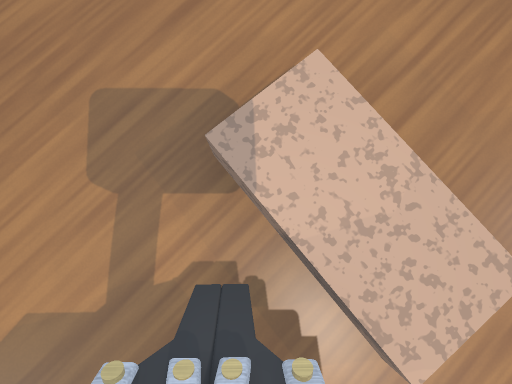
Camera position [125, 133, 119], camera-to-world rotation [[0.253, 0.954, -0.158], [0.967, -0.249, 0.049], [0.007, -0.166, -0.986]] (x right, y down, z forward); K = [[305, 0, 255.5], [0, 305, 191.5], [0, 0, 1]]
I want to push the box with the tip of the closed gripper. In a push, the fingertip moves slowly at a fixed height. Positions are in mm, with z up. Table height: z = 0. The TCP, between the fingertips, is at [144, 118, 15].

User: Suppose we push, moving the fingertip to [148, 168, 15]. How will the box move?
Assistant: It slides, and turns counterclockwise by about 25° (seen from above).

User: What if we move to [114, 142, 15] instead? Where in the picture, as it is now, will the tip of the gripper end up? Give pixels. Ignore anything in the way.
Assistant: [272, 205]

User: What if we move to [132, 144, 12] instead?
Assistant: [288, 253]

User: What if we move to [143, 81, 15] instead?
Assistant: [110, 341]
